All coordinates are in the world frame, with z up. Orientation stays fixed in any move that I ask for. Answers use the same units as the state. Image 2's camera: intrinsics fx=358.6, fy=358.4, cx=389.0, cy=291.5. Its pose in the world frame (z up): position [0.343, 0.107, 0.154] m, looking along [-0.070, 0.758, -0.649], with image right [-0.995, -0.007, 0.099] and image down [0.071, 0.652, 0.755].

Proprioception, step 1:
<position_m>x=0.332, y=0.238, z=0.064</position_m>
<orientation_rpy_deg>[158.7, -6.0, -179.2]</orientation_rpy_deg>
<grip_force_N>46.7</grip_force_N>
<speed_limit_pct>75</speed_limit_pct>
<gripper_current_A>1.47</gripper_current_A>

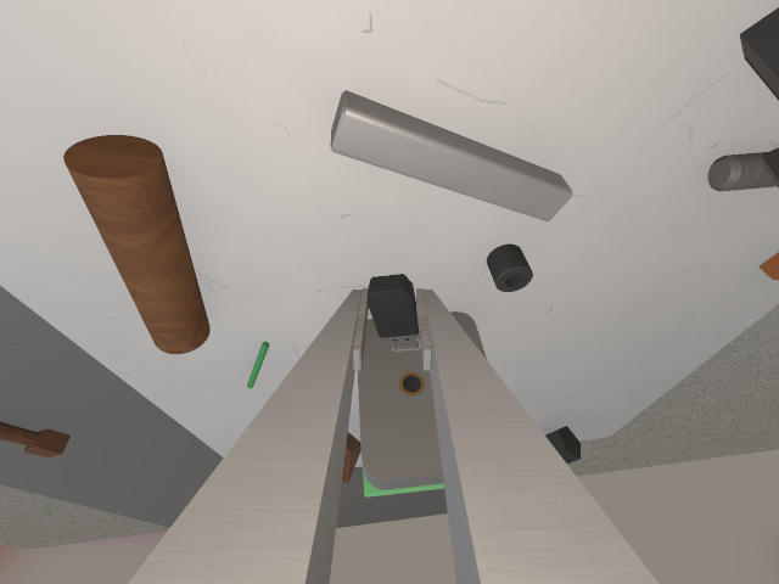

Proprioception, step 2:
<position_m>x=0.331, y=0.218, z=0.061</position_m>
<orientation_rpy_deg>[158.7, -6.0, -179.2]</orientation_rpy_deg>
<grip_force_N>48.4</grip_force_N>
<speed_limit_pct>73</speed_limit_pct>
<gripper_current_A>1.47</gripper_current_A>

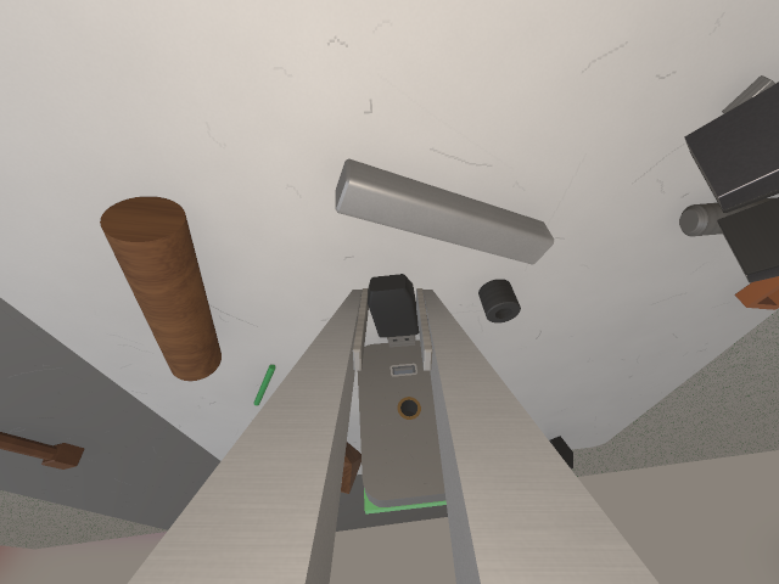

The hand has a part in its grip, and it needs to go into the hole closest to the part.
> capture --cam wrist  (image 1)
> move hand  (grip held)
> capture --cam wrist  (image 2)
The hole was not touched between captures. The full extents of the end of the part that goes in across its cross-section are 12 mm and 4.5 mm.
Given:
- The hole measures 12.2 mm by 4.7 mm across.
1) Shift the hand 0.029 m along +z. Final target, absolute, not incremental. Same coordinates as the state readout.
x=0.331, y=0.218, z=0.090
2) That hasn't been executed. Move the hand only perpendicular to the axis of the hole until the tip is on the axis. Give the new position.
x=0.329, y=0.218, z=0.057
